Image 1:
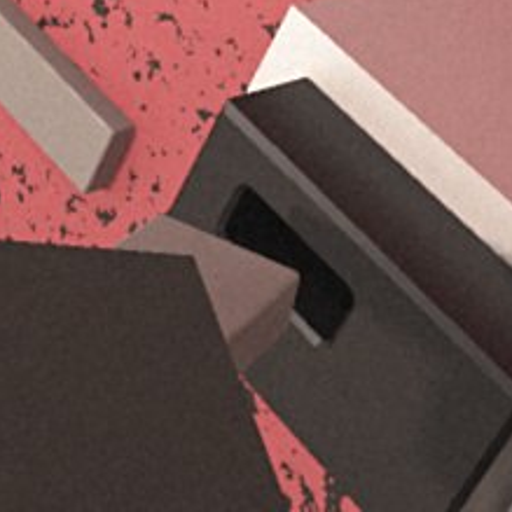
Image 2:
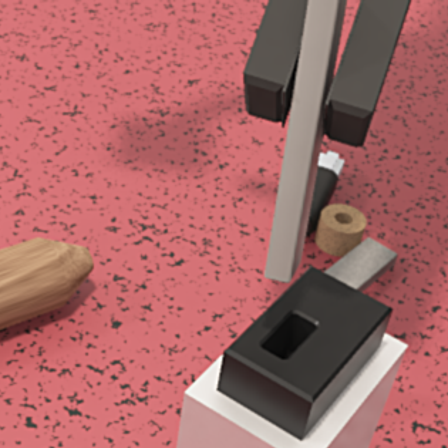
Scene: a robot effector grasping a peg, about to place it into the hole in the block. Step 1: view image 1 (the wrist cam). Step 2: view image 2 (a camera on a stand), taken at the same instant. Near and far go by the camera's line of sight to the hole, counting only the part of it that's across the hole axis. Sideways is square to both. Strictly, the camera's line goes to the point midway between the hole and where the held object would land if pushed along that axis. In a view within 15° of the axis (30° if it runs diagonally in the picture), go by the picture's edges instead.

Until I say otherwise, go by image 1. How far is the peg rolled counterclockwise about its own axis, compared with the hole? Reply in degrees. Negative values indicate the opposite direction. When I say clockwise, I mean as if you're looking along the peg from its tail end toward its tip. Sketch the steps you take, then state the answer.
Across its tip, its midline runs from (151, 239) to (294, 302)
Matched to the hole, that would run from (159, 220) to (286, 322)
So it's rolled about 17° counterclockwise
So: 17

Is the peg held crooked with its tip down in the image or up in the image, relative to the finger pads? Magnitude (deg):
6 deg down

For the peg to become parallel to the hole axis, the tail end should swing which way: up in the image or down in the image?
up

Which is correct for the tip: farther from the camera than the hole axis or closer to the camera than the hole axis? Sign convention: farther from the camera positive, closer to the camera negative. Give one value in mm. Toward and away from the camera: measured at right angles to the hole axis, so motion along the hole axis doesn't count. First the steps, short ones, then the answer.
Image 1: tip at (221, 270), hole at (282, 264)
Image 2: tip at (282, 270), hole at (289, 334)
Let g be the gap along the axis, d the offset away from image 1's camera, and s the offset downward in image 1
s ≈ -1.6 mm
In image 1 it looks 5.8 mm out along the axis: 0.67 g + 0.74 d = 5.8
In image 2 it looks 14.5 mm out along the axis: 0.72 g - 0.54 d + 0.44 s = 14.5
Solving: g = 16.1 mm, d = -6.7 mm
So: -6.7

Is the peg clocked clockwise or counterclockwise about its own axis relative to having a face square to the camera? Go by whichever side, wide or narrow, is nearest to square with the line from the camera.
counterclockwise

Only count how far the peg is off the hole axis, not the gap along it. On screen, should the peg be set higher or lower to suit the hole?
lower

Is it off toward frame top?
Yes

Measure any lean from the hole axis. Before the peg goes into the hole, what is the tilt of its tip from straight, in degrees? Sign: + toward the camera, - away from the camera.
-16°

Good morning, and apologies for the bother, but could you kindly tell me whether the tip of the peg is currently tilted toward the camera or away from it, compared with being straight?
Away
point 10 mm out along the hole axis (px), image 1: (222, 287)
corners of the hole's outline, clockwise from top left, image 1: (243, 184), (353, 297), (323, 347), (216, 234)
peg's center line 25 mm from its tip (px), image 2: (299, 169)
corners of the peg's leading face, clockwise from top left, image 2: (276, 256), (301, 262), (289, 284), (263, 278)
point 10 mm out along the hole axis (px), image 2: (297, 305)
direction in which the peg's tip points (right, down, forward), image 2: [-0.13, 0.88, 0.45]
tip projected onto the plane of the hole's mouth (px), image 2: (271, 317)
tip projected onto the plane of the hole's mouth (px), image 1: (321, 233)

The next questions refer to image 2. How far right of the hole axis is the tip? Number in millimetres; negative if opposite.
-5.4

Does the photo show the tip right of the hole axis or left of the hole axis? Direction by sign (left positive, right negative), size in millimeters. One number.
5.4

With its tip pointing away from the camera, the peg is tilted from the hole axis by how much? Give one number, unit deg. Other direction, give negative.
-18

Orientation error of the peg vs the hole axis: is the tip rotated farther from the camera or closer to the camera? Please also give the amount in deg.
18 deg closer
